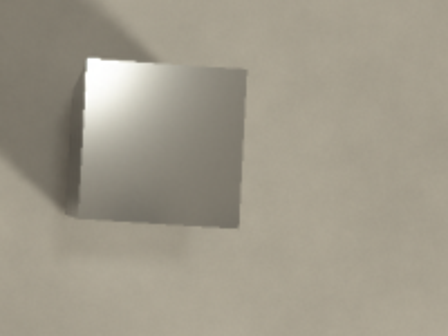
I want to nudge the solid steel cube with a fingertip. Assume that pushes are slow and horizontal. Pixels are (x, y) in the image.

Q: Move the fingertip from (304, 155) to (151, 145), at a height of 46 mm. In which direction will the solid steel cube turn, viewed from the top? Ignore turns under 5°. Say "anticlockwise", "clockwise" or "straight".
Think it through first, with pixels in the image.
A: In the image, it goes mostly left.
The center of mass is at (145, 150). Projected to the push's height, it's at (157, 145).
The push's line passes through the center of mass.
Pushing left, through the center of mass, slides it with almost no turn.
Answer: straight
